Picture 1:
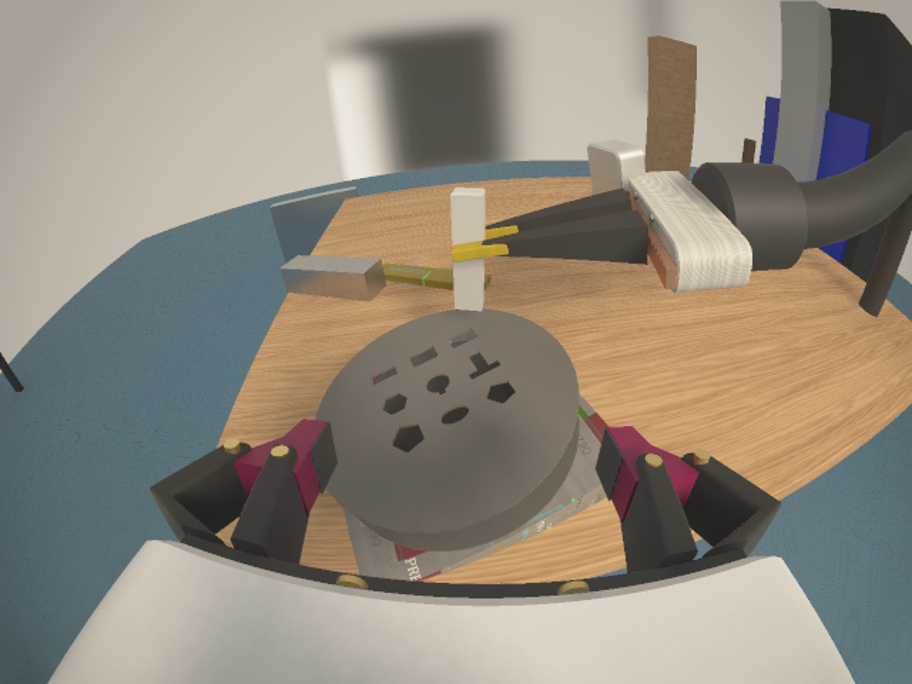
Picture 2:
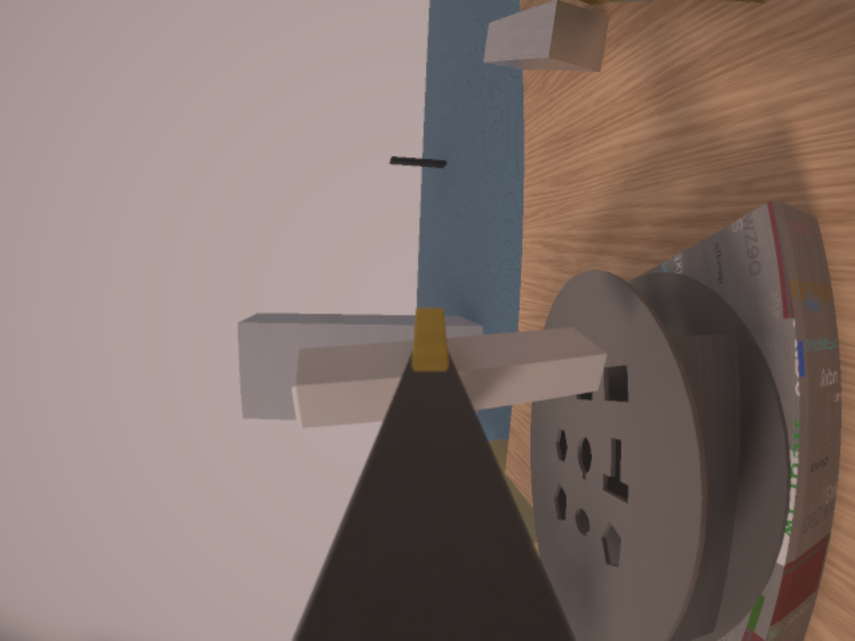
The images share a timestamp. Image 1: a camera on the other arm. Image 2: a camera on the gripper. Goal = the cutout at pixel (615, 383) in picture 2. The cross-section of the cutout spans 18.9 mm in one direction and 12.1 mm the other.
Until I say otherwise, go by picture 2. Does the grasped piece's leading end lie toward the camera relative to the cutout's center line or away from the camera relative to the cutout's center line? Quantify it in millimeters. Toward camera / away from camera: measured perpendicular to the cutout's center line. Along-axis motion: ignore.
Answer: 13.3 mm toward
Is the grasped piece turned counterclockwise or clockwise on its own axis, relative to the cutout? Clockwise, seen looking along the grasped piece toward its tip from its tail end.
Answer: clockwise
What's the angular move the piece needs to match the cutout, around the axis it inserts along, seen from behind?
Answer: 32 degrees counterclockwise
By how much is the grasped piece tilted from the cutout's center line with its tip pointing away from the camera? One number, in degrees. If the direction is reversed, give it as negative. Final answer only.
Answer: 12
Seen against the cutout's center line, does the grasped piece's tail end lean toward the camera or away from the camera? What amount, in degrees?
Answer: 12° toward
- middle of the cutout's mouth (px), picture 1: (462, 337)
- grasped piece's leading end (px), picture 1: (469, 306)
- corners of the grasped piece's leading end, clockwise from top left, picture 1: (458, 301), (481, 303), (480, 311), (456, 309)
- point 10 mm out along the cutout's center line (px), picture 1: (458, 327)
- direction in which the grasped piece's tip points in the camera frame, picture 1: [0.03, 0.75, 0.66]
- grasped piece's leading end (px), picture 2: (588, 357)
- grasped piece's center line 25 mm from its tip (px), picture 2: (514, 366)
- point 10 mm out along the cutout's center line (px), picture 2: (589, 385)
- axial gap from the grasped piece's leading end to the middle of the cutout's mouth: 15.4 mm
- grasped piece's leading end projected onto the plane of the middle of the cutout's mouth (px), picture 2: (632, 355)
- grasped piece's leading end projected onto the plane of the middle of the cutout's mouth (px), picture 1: (474, 323)
